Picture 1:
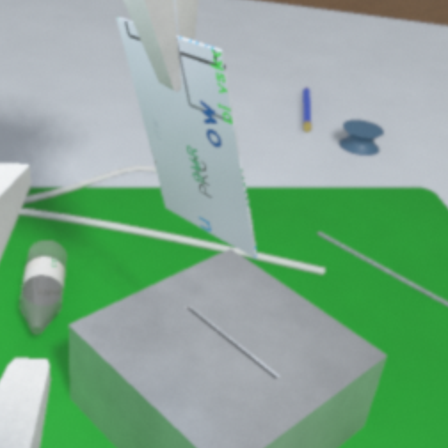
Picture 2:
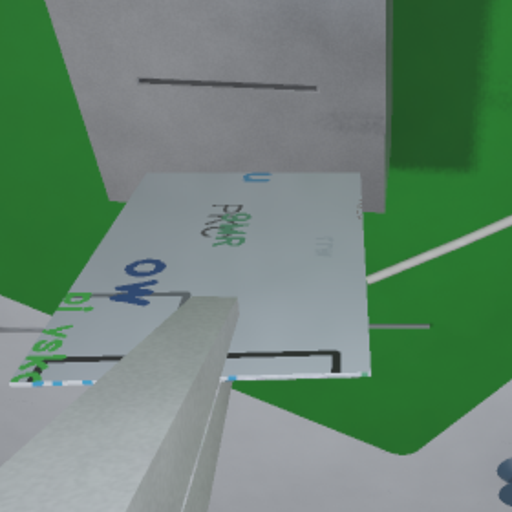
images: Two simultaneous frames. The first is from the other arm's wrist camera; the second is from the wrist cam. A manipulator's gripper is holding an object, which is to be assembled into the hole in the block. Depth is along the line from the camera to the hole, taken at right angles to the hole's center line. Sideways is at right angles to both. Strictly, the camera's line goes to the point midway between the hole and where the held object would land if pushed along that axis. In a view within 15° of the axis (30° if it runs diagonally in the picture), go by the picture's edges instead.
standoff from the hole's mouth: 47 mm
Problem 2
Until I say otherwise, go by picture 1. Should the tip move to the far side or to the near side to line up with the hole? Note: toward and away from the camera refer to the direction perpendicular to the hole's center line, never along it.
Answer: near side
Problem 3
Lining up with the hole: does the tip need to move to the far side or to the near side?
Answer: near side
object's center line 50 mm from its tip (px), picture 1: (185, 126)
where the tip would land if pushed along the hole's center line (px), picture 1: (198, 320)
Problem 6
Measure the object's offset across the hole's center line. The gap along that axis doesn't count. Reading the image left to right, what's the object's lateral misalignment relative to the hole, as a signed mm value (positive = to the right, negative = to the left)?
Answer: -15 mm
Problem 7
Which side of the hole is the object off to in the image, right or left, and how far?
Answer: Left, 15 mm
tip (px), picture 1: (208, 231)
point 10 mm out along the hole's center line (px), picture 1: (232, 322)
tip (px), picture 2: (255, 173)
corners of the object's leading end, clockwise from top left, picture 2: (152, 172), (355, 172), (355, 175), (152, 175)
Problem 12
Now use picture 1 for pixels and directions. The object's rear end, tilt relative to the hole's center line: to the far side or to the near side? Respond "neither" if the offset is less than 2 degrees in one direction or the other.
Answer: near side
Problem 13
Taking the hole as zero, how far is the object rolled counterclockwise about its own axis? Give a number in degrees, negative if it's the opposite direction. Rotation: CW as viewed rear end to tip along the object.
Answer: 0
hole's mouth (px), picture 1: (229, 340)
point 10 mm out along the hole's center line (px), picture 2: (220, 102)
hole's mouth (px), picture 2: (227, 85)
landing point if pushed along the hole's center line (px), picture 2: (284, 81)
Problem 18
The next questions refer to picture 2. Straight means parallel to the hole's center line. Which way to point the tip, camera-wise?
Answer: Toward the camera.
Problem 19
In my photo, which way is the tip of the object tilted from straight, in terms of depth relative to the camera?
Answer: Away from the camera
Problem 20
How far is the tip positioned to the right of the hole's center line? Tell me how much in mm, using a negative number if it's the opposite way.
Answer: 15
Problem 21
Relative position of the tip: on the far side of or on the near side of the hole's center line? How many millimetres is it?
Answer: near side, 9 mm
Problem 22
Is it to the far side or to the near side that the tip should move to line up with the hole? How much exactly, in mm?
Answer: far side, 9 mm
